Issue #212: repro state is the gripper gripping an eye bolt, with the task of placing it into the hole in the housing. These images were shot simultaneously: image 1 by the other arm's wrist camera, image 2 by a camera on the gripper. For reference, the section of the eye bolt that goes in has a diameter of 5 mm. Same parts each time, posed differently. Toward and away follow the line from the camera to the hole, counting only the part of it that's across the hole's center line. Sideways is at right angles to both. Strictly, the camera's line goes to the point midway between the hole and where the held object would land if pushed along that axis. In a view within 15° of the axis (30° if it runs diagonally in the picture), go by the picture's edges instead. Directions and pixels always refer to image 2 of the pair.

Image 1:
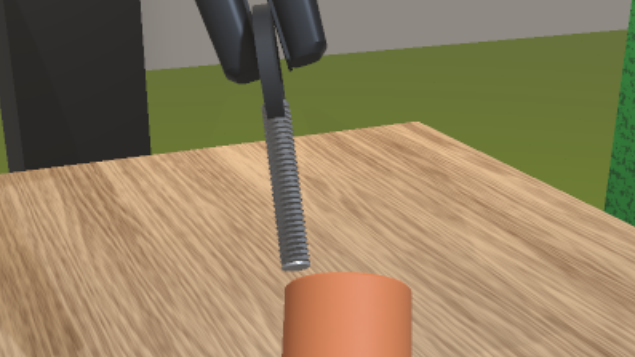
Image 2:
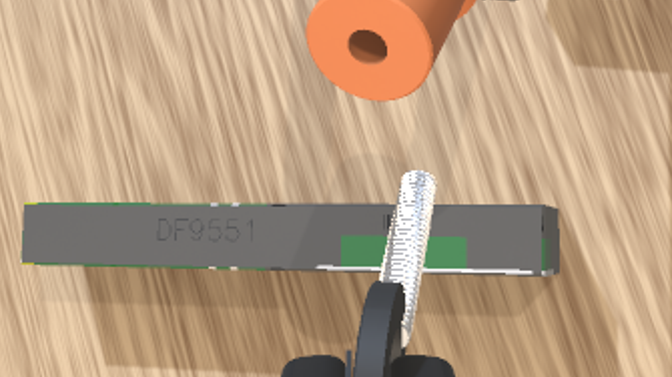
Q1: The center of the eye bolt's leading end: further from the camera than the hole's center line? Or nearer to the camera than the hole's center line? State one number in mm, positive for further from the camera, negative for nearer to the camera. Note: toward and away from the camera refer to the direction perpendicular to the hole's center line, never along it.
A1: 10.9
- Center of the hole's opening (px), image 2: [367, 47]

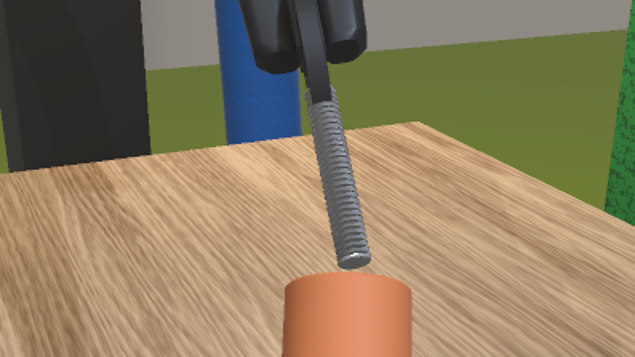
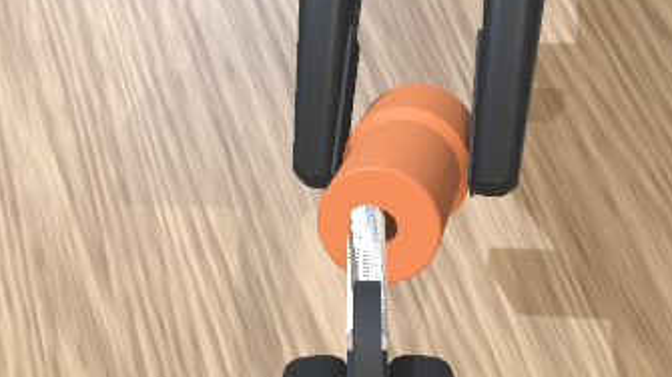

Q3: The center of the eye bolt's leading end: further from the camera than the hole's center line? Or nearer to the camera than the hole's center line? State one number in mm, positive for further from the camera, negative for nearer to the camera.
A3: -1.8
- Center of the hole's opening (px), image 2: [377, 226]

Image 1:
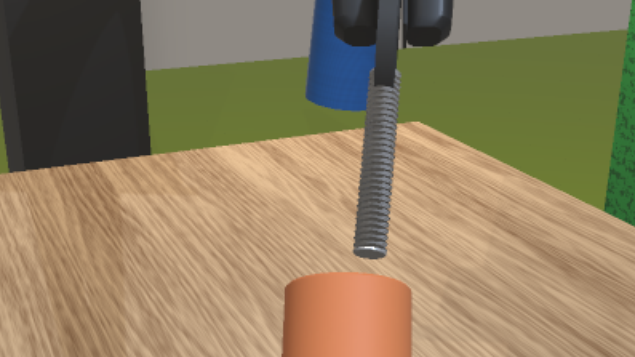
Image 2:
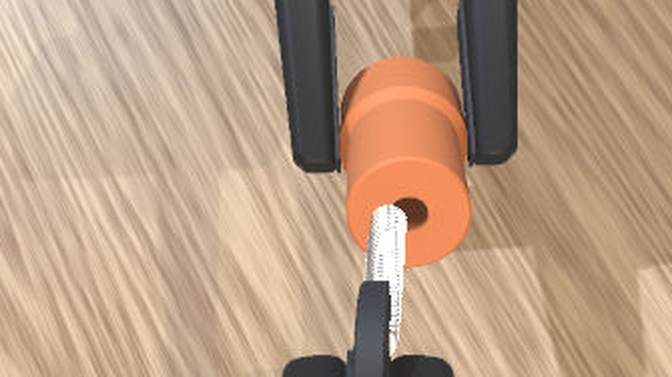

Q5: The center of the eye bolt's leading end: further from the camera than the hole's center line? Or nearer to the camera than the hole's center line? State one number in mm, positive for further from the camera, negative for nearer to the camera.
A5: -1.9
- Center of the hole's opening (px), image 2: [408, 214]

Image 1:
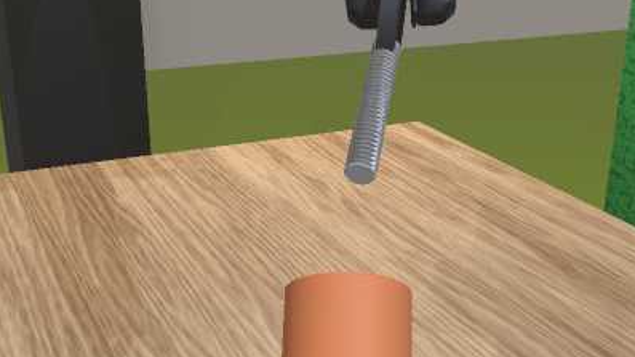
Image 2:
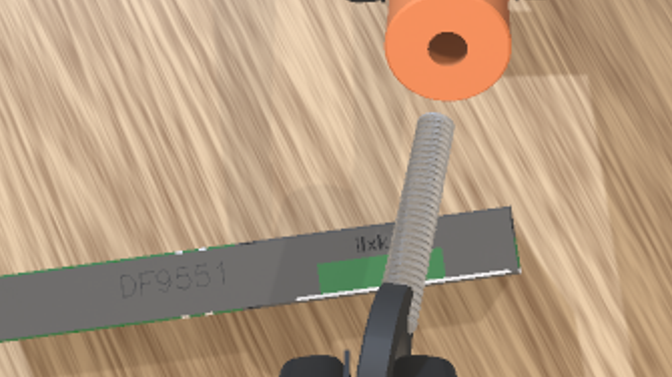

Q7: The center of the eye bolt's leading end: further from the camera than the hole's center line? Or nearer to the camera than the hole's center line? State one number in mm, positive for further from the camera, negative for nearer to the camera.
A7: 0.8
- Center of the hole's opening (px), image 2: [447, 49]

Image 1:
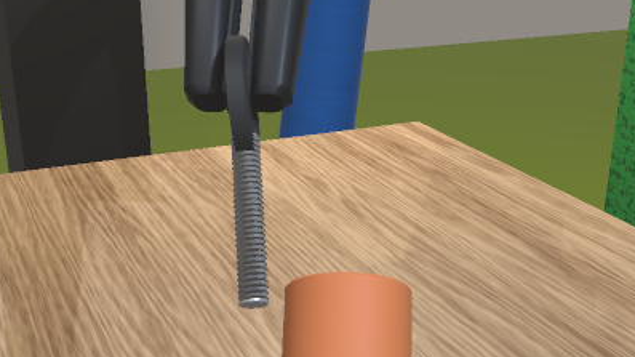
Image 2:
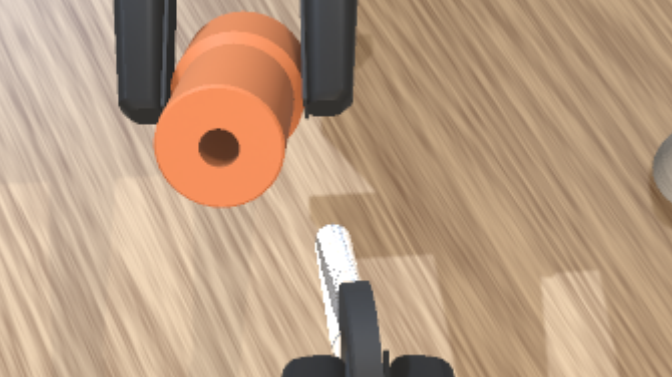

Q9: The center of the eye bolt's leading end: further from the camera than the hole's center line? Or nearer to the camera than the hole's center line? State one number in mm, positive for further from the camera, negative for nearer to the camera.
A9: 9.9
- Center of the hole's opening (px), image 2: [219, 148]

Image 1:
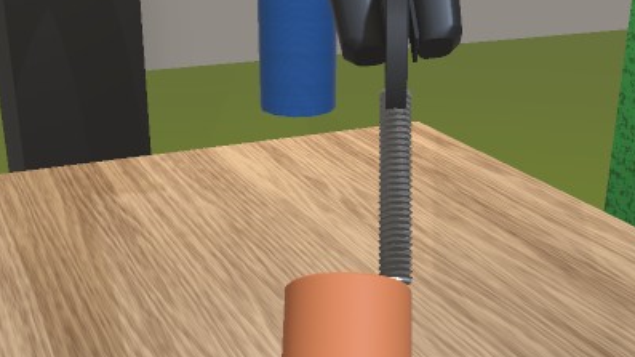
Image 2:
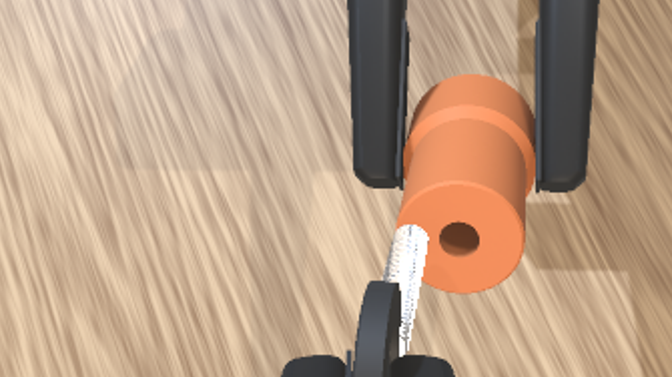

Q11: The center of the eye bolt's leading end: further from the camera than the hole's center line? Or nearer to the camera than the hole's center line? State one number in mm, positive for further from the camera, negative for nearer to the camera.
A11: 0.8
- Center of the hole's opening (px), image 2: [459, 239]
